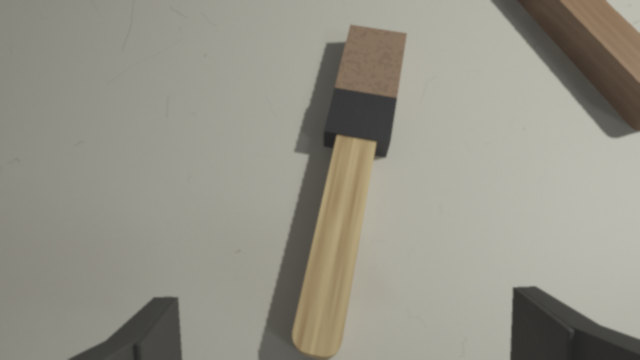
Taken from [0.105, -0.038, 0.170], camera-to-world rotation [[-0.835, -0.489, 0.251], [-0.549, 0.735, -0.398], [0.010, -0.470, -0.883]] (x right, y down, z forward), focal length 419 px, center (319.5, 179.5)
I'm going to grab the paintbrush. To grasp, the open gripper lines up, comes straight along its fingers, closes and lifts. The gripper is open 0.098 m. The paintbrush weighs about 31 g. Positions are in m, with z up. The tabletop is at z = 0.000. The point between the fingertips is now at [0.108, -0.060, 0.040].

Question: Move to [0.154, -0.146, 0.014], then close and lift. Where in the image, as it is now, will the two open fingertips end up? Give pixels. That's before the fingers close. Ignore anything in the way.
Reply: [251, 117] and [463, 113]

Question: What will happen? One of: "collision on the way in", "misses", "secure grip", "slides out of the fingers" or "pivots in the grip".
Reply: secure grip

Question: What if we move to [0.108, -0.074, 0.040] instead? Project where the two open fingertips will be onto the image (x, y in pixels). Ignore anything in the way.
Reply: [212, 293] and [527, 284]

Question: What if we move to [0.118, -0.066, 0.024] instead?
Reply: [185, 305] and [471, 296]

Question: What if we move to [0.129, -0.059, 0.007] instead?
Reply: [162, 315] and [422, 307]
